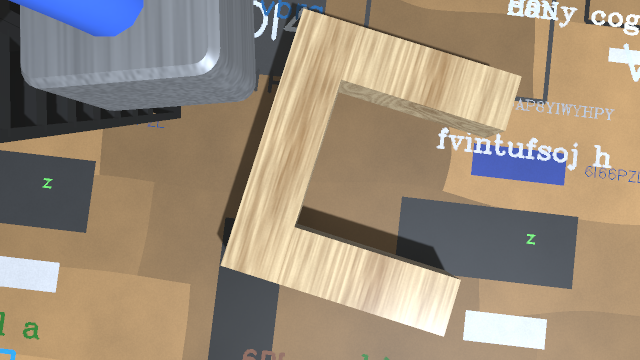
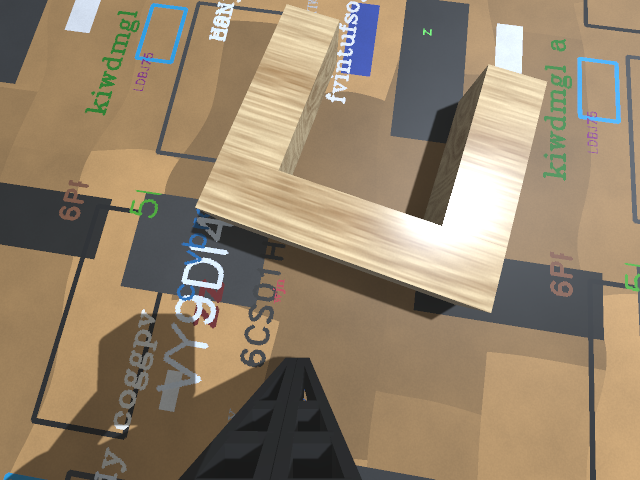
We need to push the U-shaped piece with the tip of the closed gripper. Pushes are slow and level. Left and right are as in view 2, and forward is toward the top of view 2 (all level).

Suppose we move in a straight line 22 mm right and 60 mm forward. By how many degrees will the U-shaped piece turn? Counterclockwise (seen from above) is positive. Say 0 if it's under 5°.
0
